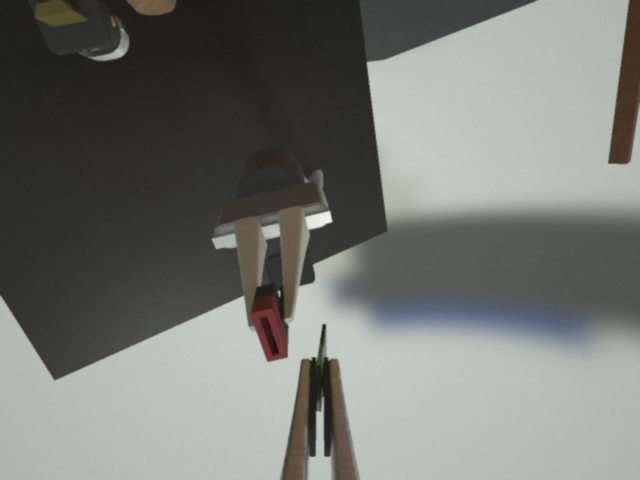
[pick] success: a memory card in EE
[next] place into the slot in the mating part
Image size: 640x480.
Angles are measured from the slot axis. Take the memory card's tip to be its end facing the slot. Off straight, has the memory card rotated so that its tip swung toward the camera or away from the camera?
Away from the camera
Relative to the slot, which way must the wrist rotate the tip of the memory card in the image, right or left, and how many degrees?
Left, 9 degrees
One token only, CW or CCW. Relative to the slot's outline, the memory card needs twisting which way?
CCW
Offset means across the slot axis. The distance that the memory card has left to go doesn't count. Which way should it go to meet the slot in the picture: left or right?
Left
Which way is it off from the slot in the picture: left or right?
Right
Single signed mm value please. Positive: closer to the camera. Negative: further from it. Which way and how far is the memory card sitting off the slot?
3.4
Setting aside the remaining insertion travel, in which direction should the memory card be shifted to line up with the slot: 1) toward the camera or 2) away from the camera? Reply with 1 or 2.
2
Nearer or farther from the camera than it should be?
nearer
